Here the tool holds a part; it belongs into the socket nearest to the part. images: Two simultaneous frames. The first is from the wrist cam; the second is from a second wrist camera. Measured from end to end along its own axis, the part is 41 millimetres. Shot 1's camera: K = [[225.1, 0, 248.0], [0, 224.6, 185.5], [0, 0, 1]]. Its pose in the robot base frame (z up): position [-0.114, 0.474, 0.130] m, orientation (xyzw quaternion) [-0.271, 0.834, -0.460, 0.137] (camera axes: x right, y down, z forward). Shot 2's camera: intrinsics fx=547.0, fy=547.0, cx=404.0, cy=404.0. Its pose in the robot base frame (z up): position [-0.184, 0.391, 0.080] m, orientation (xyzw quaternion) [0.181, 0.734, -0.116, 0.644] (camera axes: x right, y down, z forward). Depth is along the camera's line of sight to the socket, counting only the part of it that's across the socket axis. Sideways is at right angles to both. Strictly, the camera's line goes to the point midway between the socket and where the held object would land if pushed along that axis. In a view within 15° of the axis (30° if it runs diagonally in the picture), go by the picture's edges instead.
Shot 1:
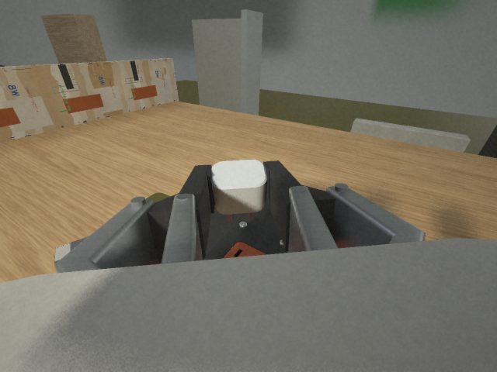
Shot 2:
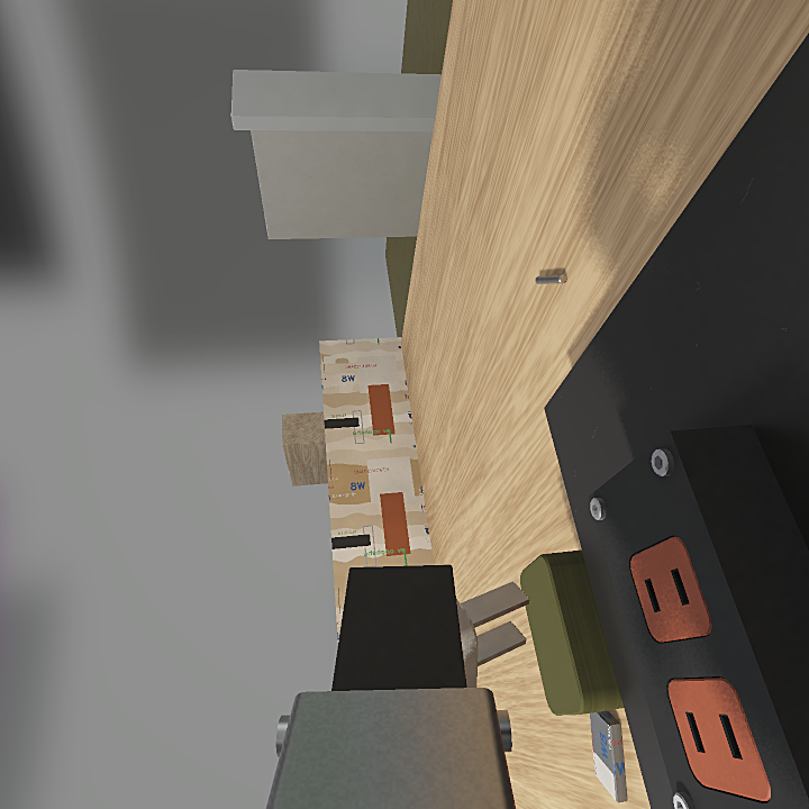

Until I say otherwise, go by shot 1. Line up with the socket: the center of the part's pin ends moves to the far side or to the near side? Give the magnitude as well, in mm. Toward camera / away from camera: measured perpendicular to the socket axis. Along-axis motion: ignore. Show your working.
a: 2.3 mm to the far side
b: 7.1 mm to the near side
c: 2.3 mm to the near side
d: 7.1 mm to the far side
Shot 1: leading end at (240, 216), socket at (245, 257)
Shot 2: leading end at (520, 612), socket at (665, 591)
Let g be the gap along the axis, d the offset away from shot 1's camera, and s the offset to the right in shot 1
s ≈ -4.0 mm
In shot 1 it looks 24.0 mm out along the axis: 0.64 g + 0.77 d + 0.01 s = 24.0
In shot 2 it looks 0.7 mm across the axis (down is positive): -0.79 d - 0.62 s = 0.7
Solving: g = 34.9 mm, d = 2.3 mm
=> c
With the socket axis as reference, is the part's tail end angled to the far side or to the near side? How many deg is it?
near side, 17°
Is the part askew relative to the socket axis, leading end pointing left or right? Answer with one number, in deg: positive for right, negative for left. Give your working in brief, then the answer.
Leading end at (240, 216)
30 mm back along its center line: (239, 186)
If it were straight, that would be at (240, 175)
The difference has a component of 0.8 px left
At about 1.85 px/mm, that's 0.8 / 1.85 = 0.4 mm
Its tail end leans asin(0.4 / 30) = 1° that way, so its leading end points right
=> 1
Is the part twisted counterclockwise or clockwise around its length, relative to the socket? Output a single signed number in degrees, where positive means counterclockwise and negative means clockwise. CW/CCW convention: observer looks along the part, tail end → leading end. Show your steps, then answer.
Across its leading end, its midline runs from (228, 217) to (251, 216)
Matched to the socket, that would run from (230, 211) to (249, 222)
So it's rolled about 38° counterclockwise
=> 38
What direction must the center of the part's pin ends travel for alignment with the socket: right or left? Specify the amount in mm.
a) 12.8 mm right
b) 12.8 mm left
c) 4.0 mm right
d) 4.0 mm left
c
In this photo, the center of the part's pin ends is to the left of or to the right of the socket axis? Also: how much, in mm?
left, 4.0 mm
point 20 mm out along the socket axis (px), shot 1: (246, 236)
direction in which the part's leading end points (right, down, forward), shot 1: [-0.01, 0.64, 0.76]
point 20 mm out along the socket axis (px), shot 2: (586, 600)
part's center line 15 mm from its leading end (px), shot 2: (466, 636)
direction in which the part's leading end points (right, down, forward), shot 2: [0.90, -0.22, 0.38]
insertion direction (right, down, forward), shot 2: [0.99, -0.06, 0.14]
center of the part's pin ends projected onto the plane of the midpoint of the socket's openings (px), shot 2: (656, 595)
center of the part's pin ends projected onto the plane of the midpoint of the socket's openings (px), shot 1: (240, 254)
